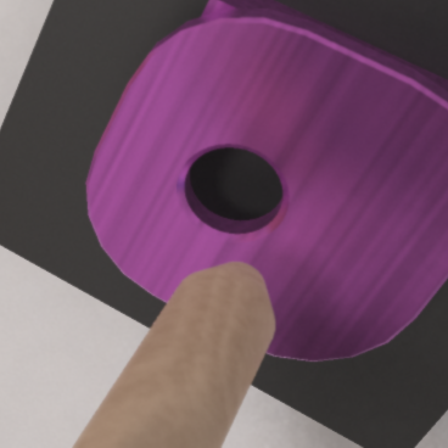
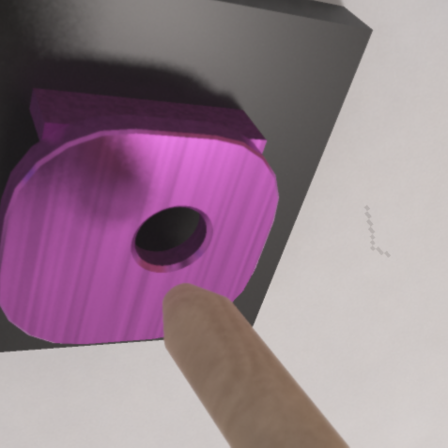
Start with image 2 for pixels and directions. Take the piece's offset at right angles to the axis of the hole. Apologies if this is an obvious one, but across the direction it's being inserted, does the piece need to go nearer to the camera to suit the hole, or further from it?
further
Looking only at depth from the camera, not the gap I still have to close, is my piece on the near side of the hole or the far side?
It's on the near side.
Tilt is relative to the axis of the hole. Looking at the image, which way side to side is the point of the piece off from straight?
Left
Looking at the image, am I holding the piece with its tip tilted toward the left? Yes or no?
Yes
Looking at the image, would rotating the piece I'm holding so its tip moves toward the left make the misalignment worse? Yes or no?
Yes
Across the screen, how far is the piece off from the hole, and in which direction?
2 mm to the left
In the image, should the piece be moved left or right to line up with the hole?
Right
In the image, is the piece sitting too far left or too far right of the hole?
Left
